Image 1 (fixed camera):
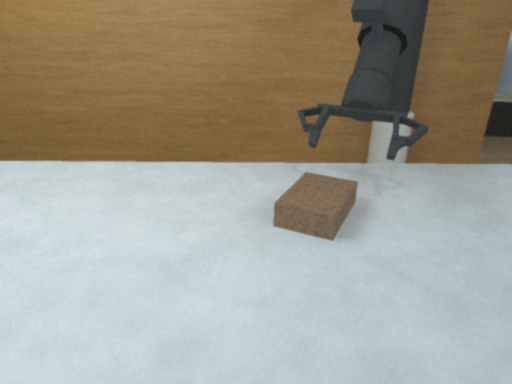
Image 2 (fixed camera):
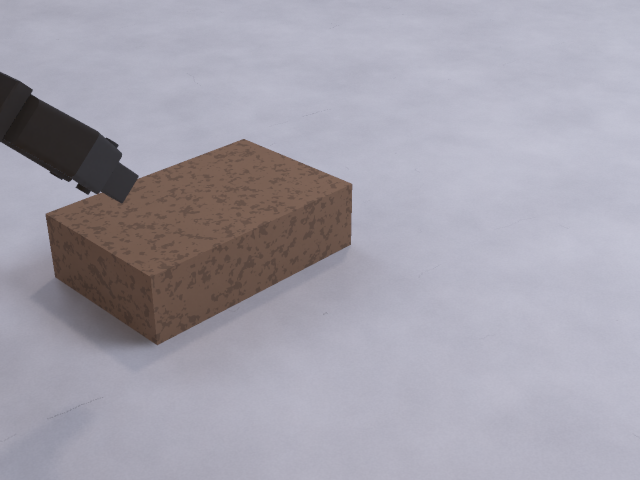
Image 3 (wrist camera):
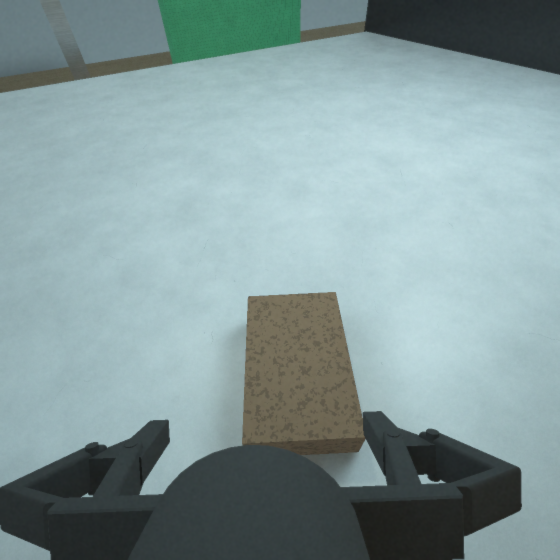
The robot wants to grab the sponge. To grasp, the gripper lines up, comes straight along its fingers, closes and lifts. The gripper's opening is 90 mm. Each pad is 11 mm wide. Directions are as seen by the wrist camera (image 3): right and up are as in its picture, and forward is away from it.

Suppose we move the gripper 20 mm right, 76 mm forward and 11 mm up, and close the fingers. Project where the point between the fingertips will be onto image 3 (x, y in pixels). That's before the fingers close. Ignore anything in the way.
(298, 361)

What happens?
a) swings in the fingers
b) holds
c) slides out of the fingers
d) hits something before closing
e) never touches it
b
